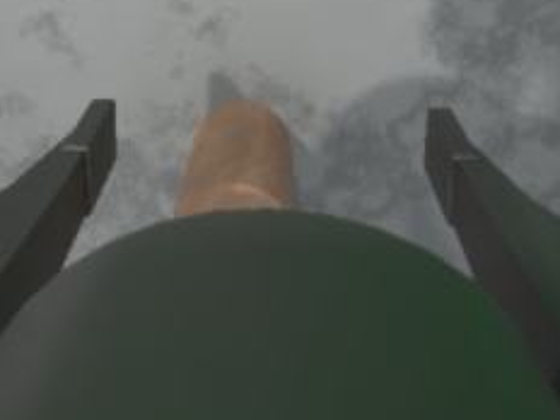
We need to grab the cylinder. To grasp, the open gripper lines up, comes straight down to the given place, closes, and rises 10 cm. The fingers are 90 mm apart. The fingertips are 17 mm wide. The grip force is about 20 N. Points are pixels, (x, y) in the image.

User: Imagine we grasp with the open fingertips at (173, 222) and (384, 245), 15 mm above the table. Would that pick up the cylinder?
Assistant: No
